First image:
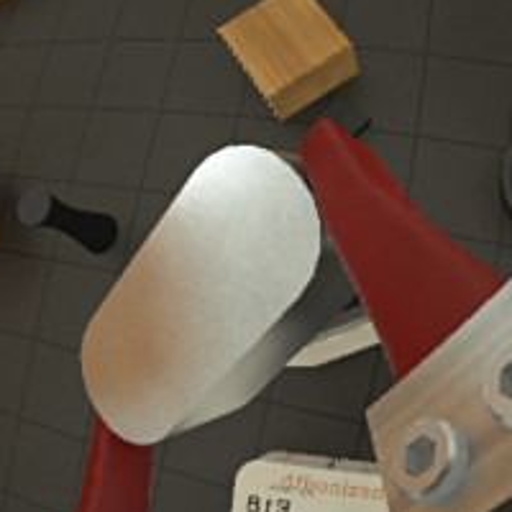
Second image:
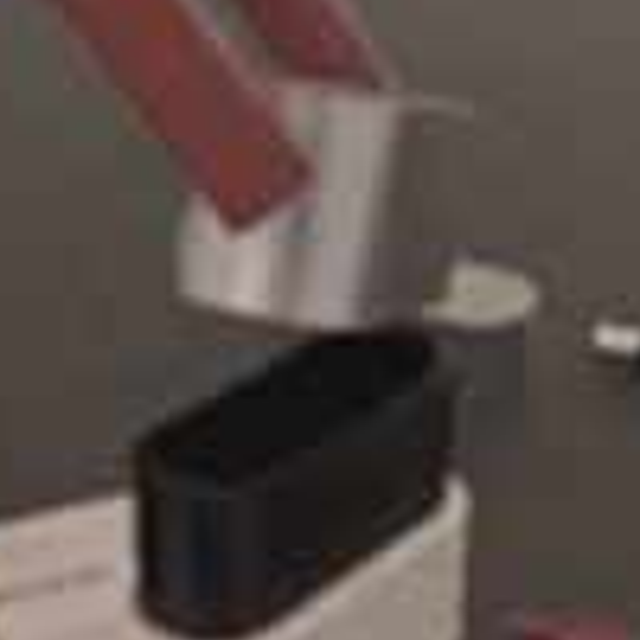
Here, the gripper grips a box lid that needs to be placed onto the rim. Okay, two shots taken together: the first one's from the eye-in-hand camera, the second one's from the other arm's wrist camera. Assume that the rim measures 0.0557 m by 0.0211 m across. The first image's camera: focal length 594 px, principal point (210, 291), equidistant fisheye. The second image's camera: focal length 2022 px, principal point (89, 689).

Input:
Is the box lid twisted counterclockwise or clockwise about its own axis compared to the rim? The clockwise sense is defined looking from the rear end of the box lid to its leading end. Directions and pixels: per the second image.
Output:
Counterclockwise

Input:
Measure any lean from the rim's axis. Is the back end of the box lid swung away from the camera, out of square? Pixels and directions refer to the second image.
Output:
Yes

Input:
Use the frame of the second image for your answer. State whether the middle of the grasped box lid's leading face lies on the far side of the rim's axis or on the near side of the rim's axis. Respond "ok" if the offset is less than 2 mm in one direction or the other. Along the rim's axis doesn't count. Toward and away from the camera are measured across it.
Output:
Far side

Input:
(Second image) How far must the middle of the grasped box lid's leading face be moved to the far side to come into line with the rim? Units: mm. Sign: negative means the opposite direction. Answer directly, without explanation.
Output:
-8

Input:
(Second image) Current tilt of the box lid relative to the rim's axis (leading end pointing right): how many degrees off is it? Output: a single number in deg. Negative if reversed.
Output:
-9.2

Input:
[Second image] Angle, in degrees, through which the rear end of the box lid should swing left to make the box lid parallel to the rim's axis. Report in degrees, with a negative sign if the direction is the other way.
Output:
+9.2
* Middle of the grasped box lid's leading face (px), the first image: (264, 296)
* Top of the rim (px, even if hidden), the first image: (304, 275)
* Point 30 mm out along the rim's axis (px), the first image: (271, 247)
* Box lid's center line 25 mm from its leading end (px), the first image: (183, 309)
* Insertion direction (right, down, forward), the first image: [0.34, 0.13, 0.93]
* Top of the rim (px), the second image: (299, 401)
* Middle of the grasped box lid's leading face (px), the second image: (317, 296)
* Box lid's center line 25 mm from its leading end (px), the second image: (353, 102)
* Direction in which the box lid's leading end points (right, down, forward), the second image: [-0.15, 0.94, 0.32]
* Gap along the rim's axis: 11 mm
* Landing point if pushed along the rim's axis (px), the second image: (315, 371)
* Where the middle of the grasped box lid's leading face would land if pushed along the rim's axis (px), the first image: (277, 302)

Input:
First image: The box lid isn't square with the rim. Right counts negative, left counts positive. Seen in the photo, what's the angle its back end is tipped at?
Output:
18.3°

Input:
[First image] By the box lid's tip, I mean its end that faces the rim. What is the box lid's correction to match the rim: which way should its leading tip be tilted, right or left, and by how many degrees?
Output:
Left, 18.3 degrees
